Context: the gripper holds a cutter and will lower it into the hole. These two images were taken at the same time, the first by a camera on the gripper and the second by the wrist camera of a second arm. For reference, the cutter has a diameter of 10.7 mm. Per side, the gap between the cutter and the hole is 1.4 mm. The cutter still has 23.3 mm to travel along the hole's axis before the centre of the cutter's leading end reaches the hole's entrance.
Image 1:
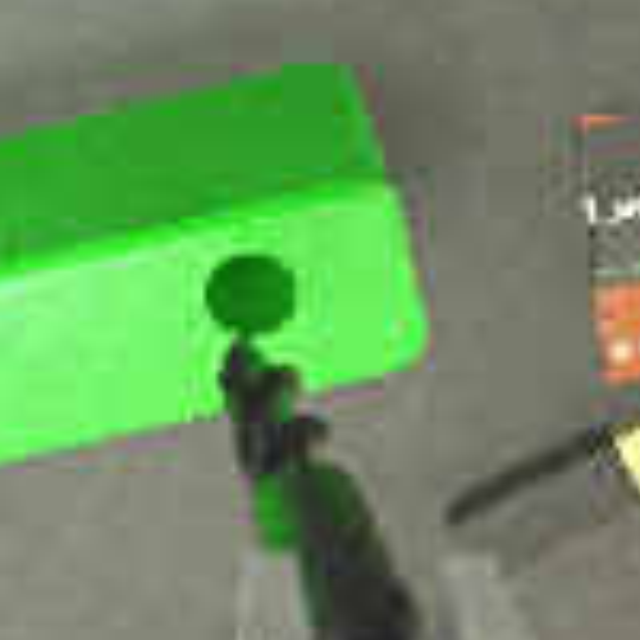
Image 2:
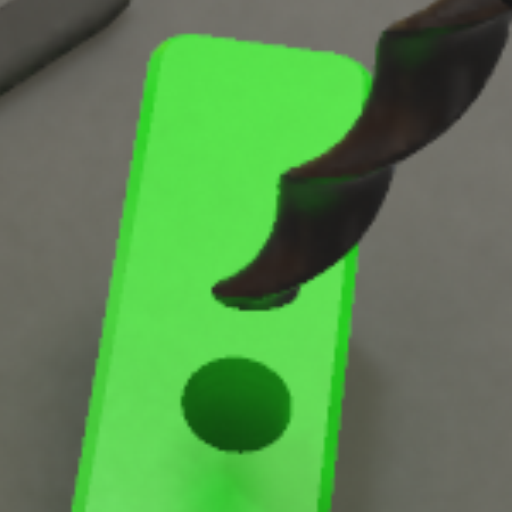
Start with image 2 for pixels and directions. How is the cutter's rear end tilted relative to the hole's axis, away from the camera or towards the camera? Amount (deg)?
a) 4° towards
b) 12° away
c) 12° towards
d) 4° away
a
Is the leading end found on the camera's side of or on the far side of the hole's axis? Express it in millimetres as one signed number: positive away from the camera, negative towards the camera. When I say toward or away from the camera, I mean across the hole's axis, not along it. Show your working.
Image 2: leading end at (255, 291), hole at (236, 404)
Image 1: leading end at (256, 372), hole at (251, 295)
Let g be the gap along the axis, d the offset away from image 2's camera, and s the offset to the right in image 2
s ≈ -0.3 mm
In image 2 it looks 12.7 mm out along the axis: 0.51 g + 0.86 d = 12.7
In image 1 it looks -0.9 mm across the axis (right is positive): -1.0 d - 0.04 s = -0.9
Solving: g = 23.4 mm, d = 0.9 mm
Answer: +0.9
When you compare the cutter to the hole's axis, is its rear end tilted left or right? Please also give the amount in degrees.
14° right
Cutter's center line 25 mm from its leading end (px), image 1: (272, 416)
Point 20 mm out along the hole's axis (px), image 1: (260, 358)
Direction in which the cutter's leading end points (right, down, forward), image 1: [-0.01, -0.15, 0.99]
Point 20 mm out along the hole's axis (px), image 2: (253, 315)
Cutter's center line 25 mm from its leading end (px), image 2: (338, 183)
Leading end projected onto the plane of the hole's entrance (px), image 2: (235, 397)
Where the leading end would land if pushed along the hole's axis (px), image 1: (244, 298)
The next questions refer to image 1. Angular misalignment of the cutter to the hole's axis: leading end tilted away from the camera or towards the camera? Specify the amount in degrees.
15° away
